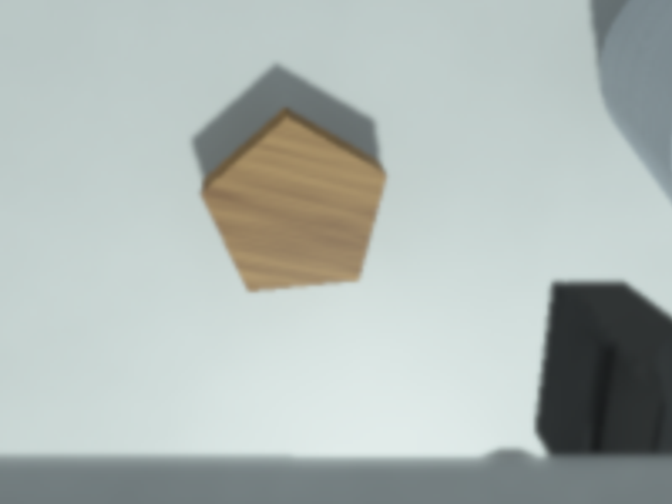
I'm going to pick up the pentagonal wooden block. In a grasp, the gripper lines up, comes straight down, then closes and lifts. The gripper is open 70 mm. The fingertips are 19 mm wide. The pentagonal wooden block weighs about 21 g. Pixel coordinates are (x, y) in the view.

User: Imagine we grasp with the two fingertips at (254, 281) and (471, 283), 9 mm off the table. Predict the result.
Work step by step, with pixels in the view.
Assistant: Way in: a finger hits the pentagonal wooden block at (253, 261).
Answer: A finger hits the pentagonal wooden block on the way in.
